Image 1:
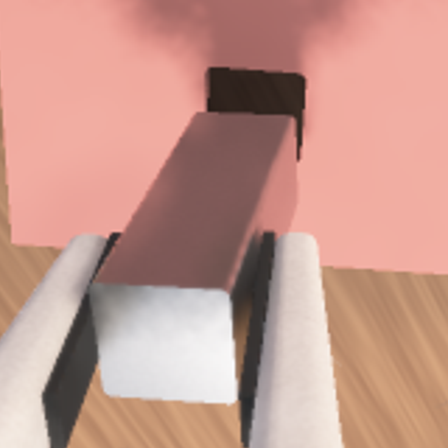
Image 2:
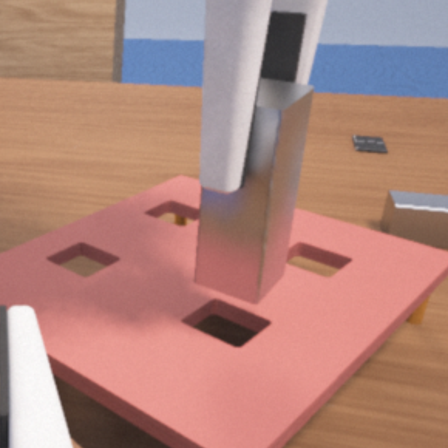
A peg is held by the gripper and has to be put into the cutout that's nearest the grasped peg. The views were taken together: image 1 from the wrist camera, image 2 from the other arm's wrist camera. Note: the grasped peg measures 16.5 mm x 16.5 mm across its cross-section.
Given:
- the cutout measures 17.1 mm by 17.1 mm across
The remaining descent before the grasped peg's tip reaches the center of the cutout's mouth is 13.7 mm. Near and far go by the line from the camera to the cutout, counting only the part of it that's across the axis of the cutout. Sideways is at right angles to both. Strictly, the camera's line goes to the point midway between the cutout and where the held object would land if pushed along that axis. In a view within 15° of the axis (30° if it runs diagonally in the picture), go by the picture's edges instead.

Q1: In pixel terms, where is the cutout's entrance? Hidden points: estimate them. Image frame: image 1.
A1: (253,116)
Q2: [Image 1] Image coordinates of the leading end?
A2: (246,160)
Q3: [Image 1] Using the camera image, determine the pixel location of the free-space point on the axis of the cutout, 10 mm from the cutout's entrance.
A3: (248,141)
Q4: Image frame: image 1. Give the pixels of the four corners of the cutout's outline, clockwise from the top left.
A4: (205,65), (307,74), (300,164), (202,156)
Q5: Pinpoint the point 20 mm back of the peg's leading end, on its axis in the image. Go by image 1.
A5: (217,224)
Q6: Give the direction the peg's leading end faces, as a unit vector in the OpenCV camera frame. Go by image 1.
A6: [0.09, -0.44, 0.89]
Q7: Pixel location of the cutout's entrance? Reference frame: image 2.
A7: (226,321)
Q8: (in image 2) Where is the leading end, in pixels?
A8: (239,277)
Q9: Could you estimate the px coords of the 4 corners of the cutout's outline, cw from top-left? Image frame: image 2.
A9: (178,321), (215,297), (274,322), (238,349)
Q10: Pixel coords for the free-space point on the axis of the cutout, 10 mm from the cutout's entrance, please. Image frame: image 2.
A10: (231,288)
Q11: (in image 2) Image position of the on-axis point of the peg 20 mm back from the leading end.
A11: (247,206)
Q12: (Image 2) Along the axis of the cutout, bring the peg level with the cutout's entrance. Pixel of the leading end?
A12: (231,324)
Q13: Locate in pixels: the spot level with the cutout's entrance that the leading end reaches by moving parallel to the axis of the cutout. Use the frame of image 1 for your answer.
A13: (253,124)
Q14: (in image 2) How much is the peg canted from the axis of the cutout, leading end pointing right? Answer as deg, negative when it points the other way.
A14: 2
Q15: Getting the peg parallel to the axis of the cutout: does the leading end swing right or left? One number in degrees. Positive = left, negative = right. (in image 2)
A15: 2
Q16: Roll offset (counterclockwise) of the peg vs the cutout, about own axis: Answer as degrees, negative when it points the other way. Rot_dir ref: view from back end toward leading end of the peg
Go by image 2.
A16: 5
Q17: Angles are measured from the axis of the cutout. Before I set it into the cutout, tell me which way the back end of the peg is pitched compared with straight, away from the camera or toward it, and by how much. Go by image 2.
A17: Toward the camera by 6°
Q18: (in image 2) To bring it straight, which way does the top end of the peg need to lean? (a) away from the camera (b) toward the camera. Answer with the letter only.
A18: a
